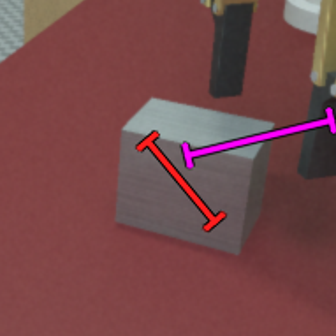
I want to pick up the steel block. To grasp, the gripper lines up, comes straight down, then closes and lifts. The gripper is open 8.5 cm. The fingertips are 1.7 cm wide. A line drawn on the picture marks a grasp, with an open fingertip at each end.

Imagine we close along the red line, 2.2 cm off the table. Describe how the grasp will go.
It swings in the fingers, since they grip too far from its center of mass.
